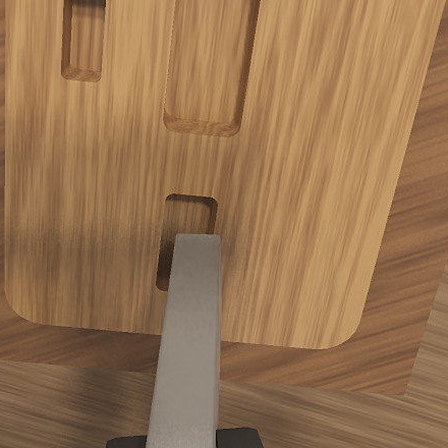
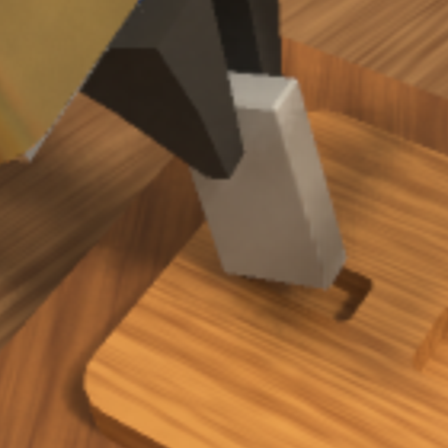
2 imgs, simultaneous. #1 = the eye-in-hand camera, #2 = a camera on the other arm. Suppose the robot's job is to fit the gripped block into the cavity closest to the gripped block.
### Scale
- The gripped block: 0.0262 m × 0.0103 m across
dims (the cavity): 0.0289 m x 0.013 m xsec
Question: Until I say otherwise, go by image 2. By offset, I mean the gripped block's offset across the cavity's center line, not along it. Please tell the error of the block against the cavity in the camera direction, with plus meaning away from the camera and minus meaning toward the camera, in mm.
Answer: -1.5 mm
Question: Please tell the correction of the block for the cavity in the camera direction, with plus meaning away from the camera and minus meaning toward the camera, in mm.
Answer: +1.5 mm
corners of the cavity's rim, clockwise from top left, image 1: (165, 192), (218, 198), (204, 294), (154, 290)
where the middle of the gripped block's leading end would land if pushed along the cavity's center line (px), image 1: (199, 254)
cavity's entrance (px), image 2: (305, 277)
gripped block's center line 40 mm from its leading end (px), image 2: (241, 121)
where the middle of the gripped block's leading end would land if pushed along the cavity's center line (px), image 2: (288, 285)
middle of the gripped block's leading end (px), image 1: (199, 270)
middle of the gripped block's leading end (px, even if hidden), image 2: (285, 266)
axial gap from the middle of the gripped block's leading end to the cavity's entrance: 6.4 mm
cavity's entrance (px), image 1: (185, 245)
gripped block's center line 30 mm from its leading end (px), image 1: (189, 400)
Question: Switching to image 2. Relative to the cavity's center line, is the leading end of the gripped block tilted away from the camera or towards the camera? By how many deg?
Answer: towards, 10.8°
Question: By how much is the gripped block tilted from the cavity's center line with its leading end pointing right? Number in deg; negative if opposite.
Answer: +6.8
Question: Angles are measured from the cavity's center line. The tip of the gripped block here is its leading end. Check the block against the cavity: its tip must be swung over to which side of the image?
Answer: Left
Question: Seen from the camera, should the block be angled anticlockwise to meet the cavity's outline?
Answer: No
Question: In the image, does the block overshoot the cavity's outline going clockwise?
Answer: No.
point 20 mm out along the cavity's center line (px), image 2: (297, 218)
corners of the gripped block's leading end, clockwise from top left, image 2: (246, 245), (344, 261), (327, 289), (228, 272)
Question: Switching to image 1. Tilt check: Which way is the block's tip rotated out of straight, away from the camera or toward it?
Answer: The tip is rotated 11.5° toward the camera.
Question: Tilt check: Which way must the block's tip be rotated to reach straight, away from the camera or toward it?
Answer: The tip must be rotated 11.5° away from the camera.
